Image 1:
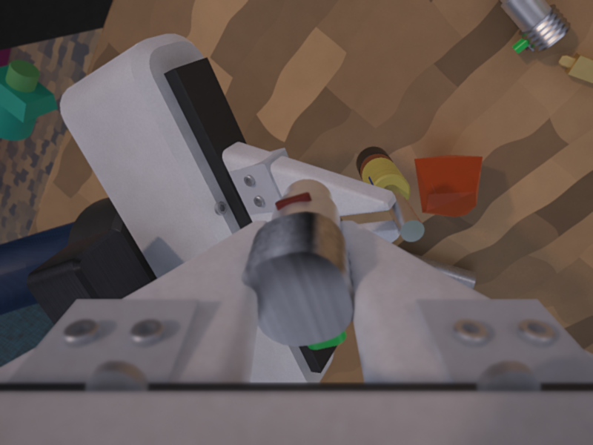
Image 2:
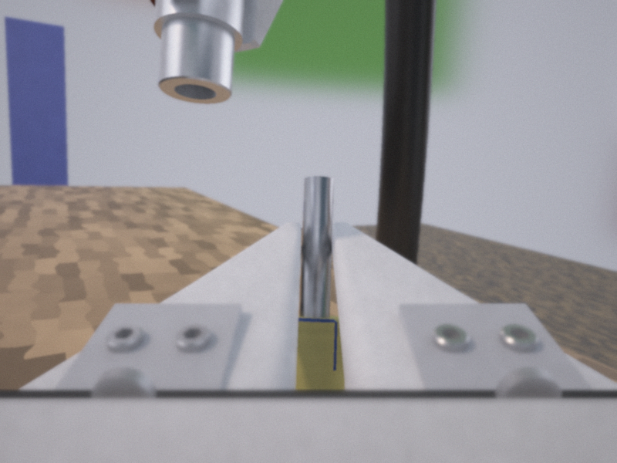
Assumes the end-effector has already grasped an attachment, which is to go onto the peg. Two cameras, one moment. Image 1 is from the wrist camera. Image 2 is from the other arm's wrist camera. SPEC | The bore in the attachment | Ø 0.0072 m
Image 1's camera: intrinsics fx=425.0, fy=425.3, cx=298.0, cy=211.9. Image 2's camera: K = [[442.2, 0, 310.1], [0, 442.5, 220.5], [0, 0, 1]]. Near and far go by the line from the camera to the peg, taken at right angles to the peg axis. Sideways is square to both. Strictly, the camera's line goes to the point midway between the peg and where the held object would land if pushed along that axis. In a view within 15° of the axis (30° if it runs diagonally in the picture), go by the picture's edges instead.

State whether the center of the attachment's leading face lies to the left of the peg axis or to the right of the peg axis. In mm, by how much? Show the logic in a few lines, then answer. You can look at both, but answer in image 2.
Leading end at (195, 92), peg at (319, 179)
Gap along the axis ≈ 9.5 mm
Pushed straight on, it lands at (191, 144)
Its miss has a component of 127.3 px to the left
Scale that way ≈ 5.08 px/mm
Offset = 127.3 / 5.08 = 25.1 mm
Answer: 25.1 mm left
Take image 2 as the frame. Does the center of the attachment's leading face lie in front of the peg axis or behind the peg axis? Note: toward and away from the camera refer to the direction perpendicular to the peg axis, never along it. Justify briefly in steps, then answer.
Image 2: leading end at (195, 92), peg at (319, 179)
Image 1: leading end at (307, 202), peg at (412, 231)
Let g be the gap along the axis, d the offset away from image 2's camera, and s the offset to the right in image 2
s ≈ -25.0 mm
In image 2 it looks 14.6 mm out along the axis: 0.97 g - 0.23 d - 0.03 s = 14.6
In image 1 it looks -18.5 mm across the axis (right is positive): 1.0 d - 0.05 s = -18.5
Solving: g = 9.6 mm, d = -19.8 mm
Answer: in front
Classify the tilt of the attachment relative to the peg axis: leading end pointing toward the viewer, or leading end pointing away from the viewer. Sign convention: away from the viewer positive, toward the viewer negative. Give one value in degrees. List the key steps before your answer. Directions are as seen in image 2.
Leading end at (195, 92)
10 mm back along its center line: (199, 37)
If it were straight, that would be at (199, 39)
The difference has a component of 1.9 px toward the viewer
At about 3.13 px/mm, that's 1.9 / 3.13 = 0.6 mm
Its back end leans asin(0.6 / 10) = 3° that way, so its leading end points away from the viewer
Answer: 3
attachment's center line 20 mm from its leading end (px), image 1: (304, 240)
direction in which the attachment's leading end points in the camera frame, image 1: [0.05, -0.41, 0.91]
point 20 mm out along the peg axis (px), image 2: (322, 94)
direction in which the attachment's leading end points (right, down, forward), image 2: [-0.04, 1.00, -0.08]
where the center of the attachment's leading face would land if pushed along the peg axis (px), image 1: (306, 189)
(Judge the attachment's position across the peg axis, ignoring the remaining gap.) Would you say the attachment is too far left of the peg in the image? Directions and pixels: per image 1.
Yes
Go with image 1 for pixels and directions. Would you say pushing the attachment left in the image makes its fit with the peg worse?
Yes
